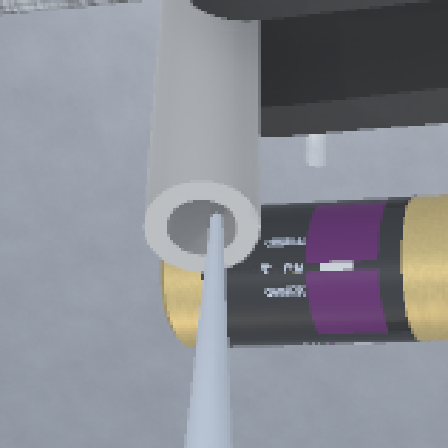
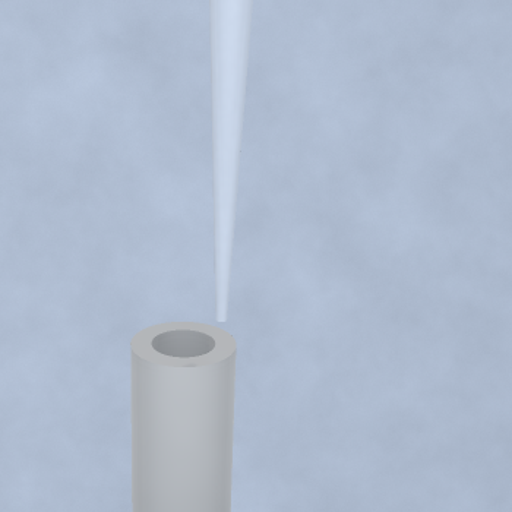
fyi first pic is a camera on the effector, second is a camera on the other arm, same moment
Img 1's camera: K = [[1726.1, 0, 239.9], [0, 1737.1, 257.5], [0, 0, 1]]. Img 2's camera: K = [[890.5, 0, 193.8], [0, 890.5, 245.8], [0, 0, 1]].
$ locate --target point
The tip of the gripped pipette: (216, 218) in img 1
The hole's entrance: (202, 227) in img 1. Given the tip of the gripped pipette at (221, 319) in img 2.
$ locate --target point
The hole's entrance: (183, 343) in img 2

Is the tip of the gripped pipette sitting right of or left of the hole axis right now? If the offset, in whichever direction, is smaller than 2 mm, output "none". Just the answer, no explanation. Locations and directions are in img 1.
none
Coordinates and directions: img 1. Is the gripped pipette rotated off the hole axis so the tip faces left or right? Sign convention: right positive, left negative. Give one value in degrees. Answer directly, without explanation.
0
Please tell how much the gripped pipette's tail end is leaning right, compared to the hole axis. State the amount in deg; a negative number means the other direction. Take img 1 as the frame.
0
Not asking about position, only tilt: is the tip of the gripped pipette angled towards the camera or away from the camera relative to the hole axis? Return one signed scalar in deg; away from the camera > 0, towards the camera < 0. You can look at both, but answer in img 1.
0
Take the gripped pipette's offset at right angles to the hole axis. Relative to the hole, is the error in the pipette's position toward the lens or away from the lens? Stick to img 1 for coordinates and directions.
Toward the lens
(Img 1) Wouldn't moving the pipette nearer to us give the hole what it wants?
No
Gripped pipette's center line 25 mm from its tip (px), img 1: (209, 415)
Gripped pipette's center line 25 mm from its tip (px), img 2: (229, 67)
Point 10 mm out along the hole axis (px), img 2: (184, 252)
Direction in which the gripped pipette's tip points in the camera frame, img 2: [-0.02, 0.95, 0.32]
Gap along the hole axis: 3.7 mm
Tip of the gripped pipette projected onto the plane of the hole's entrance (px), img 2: (220, 352)
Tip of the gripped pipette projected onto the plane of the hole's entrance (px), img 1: (217, 193)
